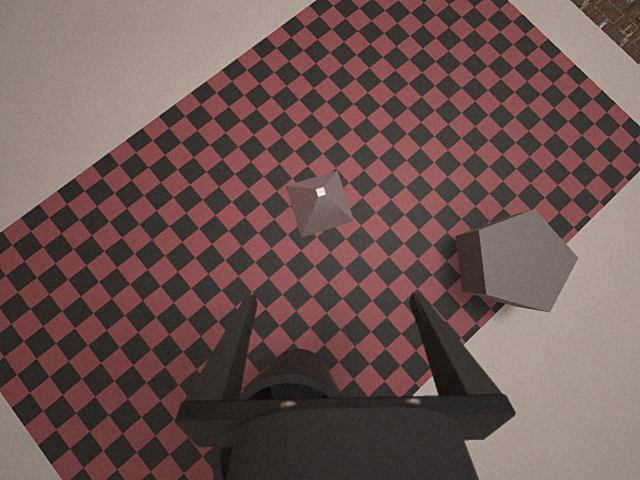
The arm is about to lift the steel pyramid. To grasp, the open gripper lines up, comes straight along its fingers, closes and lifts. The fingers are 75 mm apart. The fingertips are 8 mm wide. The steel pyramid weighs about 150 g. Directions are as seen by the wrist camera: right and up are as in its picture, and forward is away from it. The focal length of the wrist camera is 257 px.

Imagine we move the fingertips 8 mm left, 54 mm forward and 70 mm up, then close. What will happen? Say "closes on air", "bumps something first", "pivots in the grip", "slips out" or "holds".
slips out

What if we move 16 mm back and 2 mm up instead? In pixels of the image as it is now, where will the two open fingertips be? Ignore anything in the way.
(247, 303) and (423, 301)
